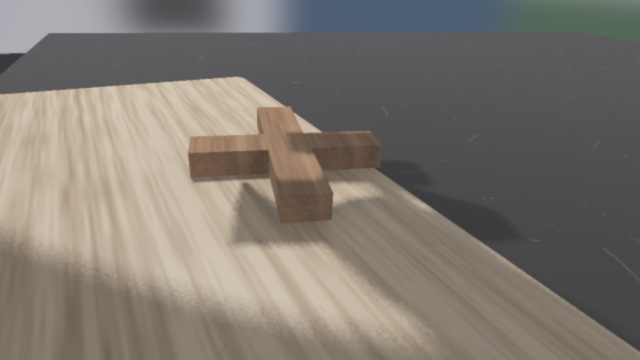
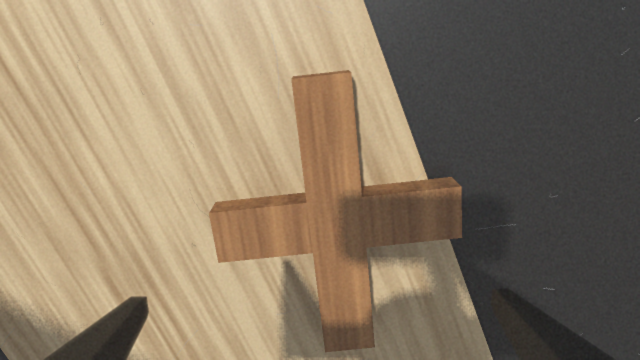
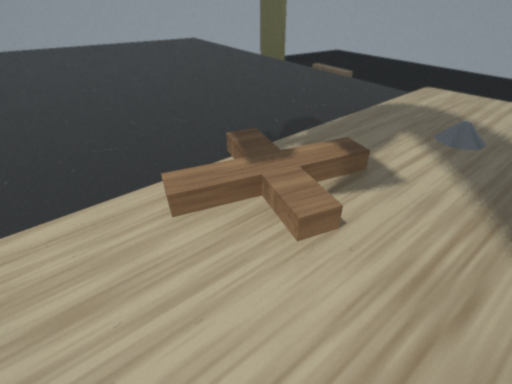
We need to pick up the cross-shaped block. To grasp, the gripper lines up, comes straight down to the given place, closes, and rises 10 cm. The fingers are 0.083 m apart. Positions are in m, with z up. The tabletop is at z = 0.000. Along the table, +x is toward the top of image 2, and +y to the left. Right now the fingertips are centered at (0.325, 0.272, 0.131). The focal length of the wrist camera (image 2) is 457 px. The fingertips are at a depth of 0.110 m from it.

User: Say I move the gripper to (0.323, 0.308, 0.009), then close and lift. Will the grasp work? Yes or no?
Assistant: No

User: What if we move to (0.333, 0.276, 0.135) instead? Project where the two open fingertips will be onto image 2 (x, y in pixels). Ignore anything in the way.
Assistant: (115, 284) and (482, 277)

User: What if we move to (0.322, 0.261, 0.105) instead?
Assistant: (216, 262) and (495, 256)

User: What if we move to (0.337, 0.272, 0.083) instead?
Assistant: (193, 192) and (442, 187)

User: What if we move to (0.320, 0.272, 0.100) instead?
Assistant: (184, 261) and (453, 255)

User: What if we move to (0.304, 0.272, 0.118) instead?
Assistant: (170, 343) and (467, 336)

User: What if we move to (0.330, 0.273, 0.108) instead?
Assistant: (169, 243) and (460, 237)

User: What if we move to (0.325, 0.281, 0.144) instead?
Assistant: (84, 339) and (474, 330)
